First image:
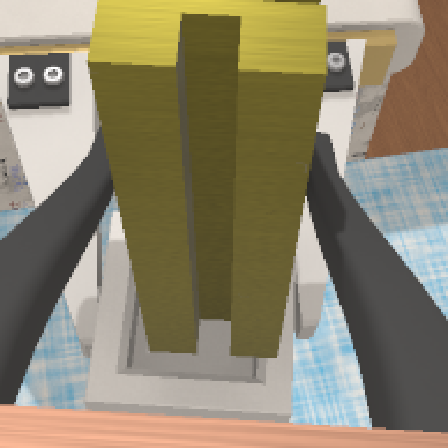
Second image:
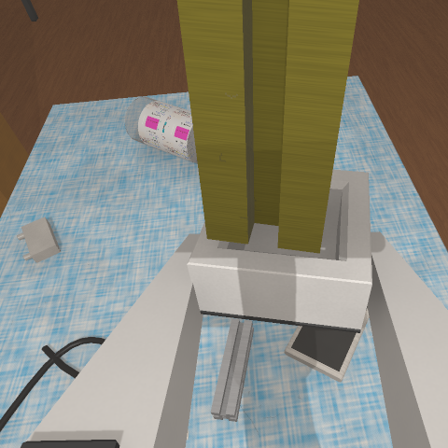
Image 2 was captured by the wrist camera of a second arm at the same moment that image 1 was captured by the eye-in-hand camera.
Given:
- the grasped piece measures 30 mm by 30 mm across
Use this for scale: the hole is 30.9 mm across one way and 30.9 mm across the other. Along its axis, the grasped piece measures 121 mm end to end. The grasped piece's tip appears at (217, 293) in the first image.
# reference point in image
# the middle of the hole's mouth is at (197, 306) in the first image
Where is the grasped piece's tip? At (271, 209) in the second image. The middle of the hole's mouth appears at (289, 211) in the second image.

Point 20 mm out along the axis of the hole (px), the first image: (199, 275)
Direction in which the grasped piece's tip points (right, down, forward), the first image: [-0.03, 0.55, 0.83]
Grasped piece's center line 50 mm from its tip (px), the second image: (277, 22)
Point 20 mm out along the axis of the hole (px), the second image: (289, 154)
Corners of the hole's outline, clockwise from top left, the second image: (248, 176), (342, 184), (339, 254), (226, 243)
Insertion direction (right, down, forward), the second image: [0.00, 0.73, 0.68]
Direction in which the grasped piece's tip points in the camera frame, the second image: [-0.04, 0.74, 0.68]
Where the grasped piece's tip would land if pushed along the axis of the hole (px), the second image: (272, 216)
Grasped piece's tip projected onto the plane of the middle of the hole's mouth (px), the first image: (217, 297)
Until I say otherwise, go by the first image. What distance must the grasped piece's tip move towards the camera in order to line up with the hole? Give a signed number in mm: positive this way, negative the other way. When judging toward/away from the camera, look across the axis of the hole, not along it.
+3
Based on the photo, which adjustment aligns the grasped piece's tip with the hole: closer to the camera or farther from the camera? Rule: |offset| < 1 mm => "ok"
Closer
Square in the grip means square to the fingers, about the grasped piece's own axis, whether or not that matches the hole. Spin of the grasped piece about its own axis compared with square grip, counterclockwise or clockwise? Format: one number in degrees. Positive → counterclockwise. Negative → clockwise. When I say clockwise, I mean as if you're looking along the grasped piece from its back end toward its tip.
0
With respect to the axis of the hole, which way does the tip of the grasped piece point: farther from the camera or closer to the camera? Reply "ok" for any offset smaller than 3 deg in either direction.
ok
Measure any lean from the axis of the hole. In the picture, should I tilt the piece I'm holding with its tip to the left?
Yes
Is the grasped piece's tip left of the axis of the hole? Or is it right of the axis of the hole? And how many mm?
Right, 5 mm
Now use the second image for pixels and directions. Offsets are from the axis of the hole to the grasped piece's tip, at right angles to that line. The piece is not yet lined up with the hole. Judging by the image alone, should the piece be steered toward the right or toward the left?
Toward the right
